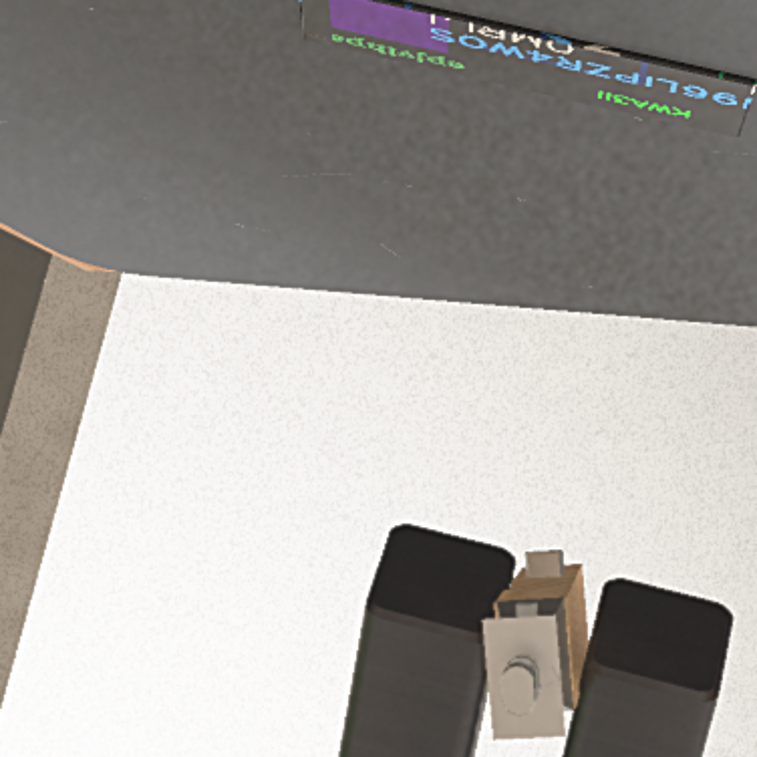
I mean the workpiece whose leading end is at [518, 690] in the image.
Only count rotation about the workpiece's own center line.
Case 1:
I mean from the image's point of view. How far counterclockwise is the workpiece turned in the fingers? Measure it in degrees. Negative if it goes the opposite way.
18
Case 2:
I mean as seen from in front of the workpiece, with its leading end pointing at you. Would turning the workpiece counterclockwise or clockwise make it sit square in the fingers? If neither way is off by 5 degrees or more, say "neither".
Clockwise
